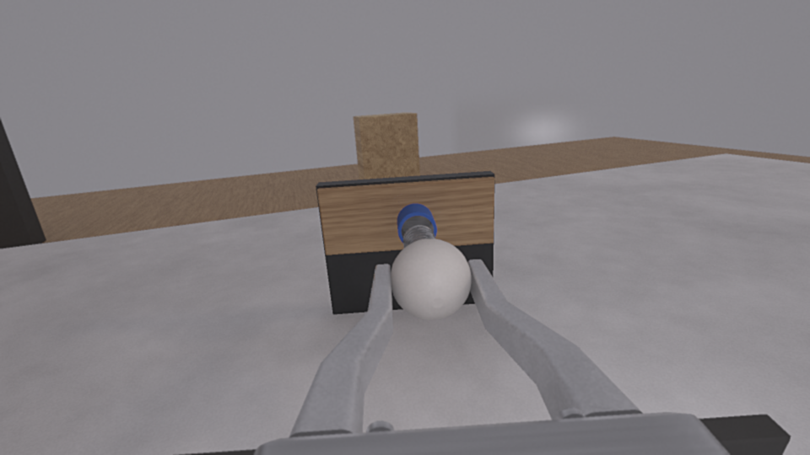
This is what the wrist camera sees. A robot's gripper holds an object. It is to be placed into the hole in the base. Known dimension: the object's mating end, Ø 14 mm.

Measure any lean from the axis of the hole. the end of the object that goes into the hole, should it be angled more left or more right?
right
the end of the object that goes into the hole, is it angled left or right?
left
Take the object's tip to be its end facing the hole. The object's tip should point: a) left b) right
b
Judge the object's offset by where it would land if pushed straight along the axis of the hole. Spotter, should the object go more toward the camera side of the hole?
Yes
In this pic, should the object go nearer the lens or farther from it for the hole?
Nearer
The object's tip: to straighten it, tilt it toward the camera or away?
Away, by 8°.
